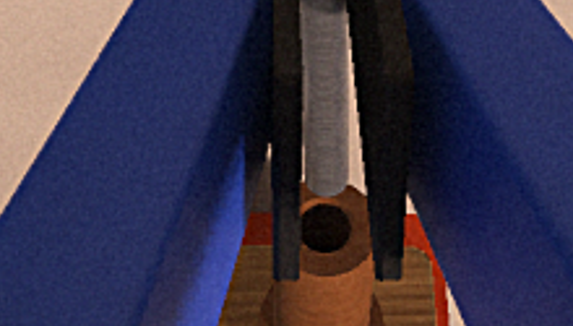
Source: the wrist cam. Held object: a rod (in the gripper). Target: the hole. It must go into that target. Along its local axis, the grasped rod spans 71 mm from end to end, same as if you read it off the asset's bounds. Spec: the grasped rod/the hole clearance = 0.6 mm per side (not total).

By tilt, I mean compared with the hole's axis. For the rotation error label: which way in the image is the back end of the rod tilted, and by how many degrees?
Left, 2°
